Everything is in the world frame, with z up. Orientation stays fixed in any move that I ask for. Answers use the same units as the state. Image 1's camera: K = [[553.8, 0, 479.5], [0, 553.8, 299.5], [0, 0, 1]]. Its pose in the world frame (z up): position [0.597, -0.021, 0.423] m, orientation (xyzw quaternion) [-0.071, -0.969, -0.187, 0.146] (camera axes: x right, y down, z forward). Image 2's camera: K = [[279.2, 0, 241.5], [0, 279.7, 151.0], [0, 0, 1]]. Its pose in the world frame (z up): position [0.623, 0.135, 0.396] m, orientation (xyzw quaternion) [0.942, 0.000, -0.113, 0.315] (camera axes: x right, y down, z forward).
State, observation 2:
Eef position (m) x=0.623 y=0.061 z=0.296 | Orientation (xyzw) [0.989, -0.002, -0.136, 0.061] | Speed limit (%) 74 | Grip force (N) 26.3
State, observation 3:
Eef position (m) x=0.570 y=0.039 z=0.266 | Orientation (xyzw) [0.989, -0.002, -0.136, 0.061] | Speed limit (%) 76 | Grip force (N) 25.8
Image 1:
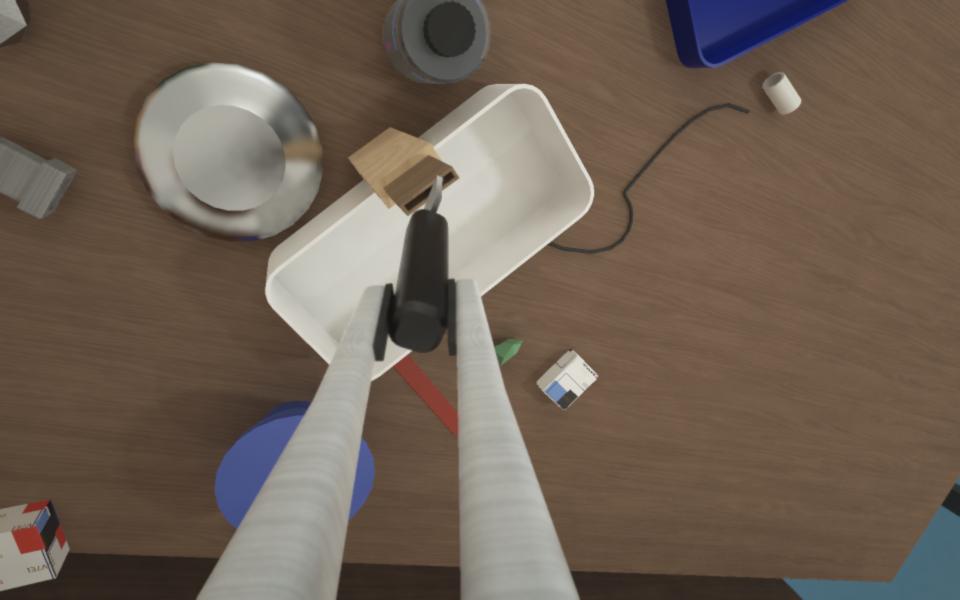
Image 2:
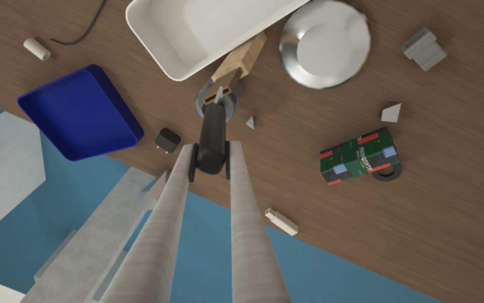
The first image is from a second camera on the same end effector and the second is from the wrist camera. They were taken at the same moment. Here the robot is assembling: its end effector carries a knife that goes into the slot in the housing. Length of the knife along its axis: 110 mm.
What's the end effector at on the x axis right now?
0.570
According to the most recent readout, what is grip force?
25.8 N
